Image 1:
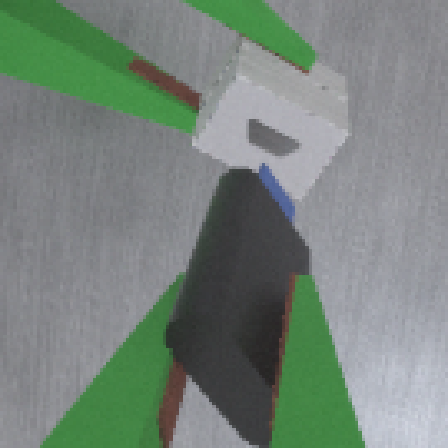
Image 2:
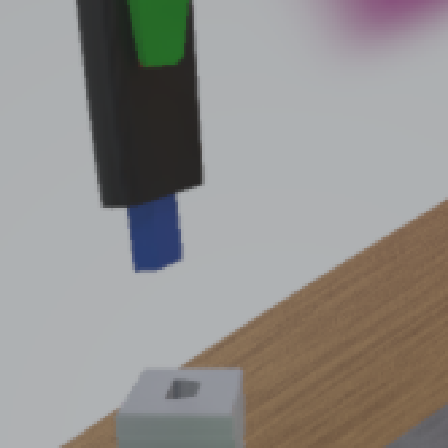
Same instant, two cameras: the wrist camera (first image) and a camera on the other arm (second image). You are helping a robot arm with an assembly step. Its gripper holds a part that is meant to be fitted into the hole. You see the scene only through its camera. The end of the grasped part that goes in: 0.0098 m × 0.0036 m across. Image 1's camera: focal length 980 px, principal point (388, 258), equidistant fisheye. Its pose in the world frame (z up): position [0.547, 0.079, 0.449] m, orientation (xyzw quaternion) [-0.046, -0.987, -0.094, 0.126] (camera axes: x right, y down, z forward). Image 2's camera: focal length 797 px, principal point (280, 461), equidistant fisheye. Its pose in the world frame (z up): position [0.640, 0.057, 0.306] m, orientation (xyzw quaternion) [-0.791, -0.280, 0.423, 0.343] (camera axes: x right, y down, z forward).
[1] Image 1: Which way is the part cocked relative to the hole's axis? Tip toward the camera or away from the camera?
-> away

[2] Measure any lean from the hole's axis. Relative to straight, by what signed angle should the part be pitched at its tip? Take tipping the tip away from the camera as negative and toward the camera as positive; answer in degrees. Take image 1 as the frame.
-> +6°

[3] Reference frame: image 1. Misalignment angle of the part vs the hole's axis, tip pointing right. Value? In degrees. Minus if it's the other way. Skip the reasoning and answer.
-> 4

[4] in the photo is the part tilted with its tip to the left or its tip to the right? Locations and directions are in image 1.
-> right

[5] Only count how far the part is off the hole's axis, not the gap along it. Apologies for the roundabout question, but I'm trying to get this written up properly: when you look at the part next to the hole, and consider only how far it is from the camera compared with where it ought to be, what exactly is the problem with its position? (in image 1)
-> It's too close to the camera

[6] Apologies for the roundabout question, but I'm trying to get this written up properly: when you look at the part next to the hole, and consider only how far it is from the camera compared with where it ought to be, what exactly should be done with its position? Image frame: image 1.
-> Move it farther from the camera

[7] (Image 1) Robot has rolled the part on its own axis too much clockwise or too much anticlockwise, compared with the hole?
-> clockwise

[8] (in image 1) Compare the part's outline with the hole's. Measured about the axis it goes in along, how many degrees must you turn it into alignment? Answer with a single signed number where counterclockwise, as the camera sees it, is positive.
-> +27 degrees
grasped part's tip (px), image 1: (271, 189)
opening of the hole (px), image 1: (269, 140)
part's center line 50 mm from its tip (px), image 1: (232, 380)
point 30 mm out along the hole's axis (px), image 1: (262, 237)
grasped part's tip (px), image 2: (162, 264)
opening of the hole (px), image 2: (184, 388)
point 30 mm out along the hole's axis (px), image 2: (178, 197)
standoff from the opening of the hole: 20.0 mm
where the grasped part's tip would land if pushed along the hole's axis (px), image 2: (167, 389)
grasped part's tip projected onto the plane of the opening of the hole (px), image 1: (275, 128)

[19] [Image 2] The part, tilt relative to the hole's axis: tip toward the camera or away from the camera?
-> away

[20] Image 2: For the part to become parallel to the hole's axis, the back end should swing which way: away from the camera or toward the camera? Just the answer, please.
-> away
